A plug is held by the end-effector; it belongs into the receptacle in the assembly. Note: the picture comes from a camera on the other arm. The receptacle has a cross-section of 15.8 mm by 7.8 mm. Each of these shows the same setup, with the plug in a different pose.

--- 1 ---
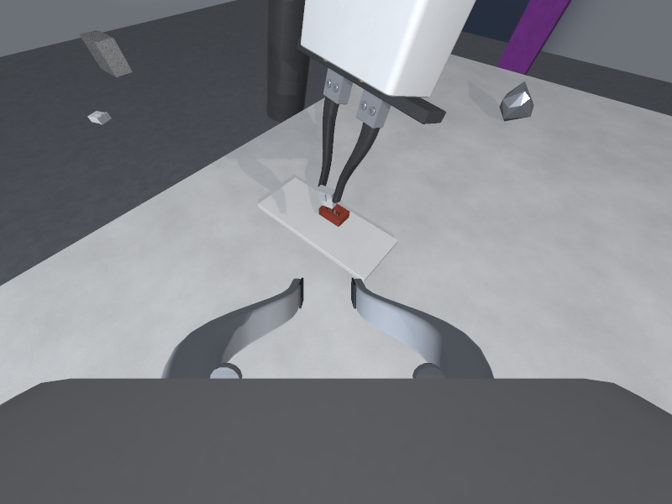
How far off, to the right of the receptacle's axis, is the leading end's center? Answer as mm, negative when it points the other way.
-6.4
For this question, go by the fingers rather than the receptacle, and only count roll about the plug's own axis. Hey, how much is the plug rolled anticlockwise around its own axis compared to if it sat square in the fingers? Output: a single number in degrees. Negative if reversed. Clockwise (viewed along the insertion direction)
19
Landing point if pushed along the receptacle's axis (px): (327, 205)
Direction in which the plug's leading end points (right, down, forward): [0.10, 0.57, 0.81]

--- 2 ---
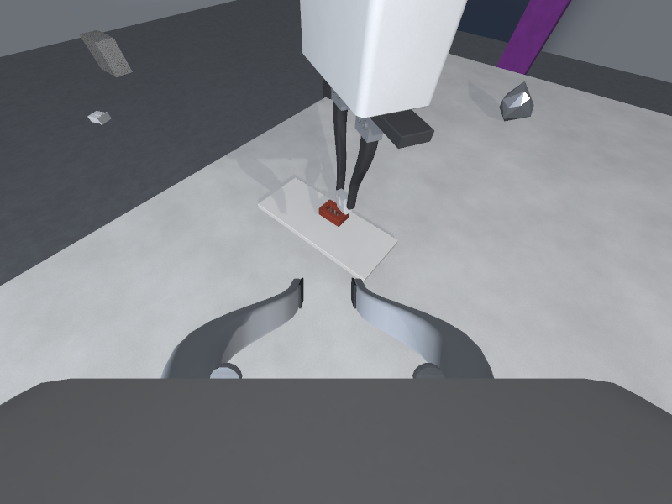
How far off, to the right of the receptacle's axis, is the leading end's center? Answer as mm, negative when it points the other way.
9.4
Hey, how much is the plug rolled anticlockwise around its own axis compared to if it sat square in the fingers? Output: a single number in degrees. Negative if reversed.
7
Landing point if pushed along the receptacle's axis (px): (344, 212)
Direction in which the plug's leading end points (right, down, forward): [0.17, 0.66, 0.73]

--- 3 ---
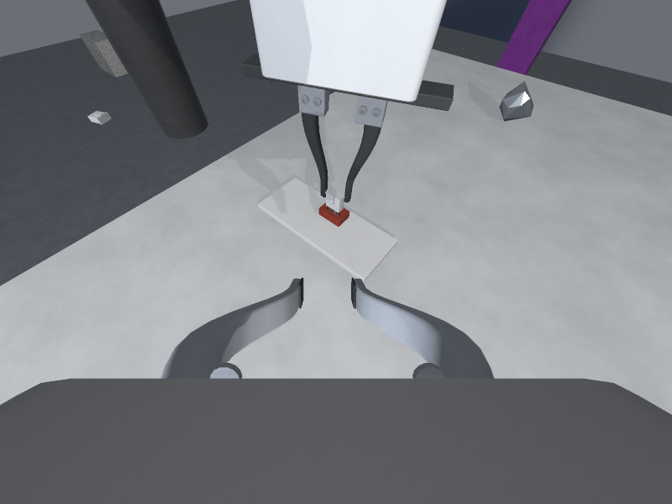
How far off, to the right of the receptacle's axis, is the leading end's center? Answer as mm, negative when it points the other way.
-0.1
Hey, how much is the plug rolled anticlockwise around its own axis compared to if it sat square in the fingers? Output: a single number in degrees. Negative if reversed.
-23
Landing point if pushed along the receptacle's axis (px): (334, 209)
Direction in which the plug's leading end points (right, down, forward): [-0.02, 0.53, 0.85]

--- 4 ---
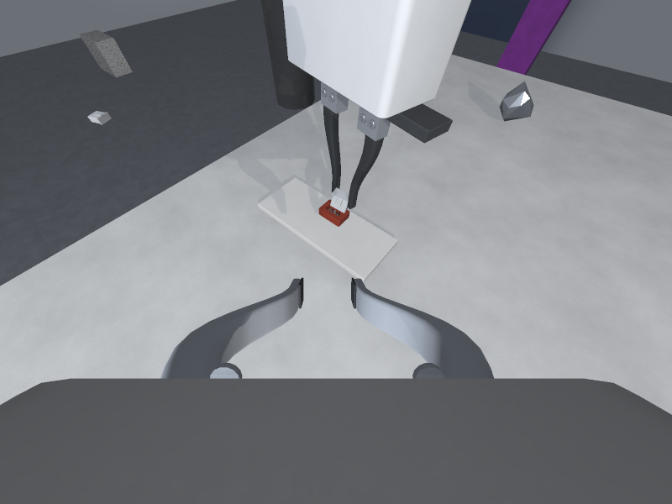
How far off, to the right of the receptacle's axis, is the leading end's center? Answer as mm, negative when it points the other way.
4.1
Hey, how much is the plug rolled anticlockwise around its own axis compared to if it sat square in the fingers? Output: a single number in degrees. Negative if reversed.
24
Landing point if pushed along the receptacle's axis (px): (338, 209)
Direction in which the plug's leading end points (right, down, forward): [-0.16, 0.43, 0.89]

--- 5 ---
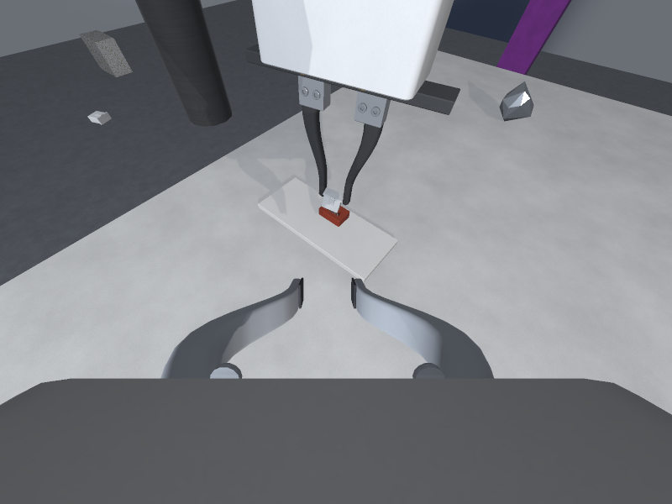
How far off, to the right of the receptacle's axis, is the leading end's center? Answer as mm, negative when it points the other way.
-3.5
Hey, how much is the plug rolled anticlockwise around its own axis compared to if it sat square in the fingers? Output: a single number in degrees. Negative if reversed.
6
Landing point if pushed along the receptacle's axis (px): (330, 213)
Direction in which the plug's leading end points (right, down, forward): [-0.18, 0.47, 0.86]
